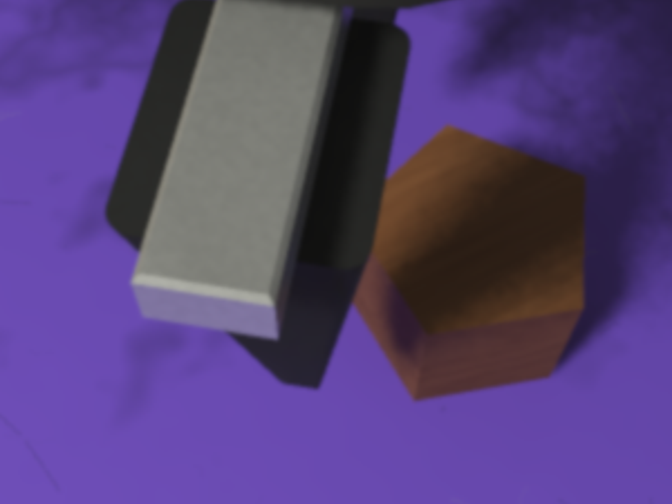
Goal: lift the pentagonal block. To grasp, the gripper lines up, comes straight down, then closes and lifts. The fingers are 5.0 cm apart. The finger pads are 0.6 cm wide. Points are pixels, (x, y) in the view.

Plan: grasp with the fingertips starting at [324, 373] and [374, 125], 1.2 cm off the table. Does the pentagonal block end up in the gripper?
No.
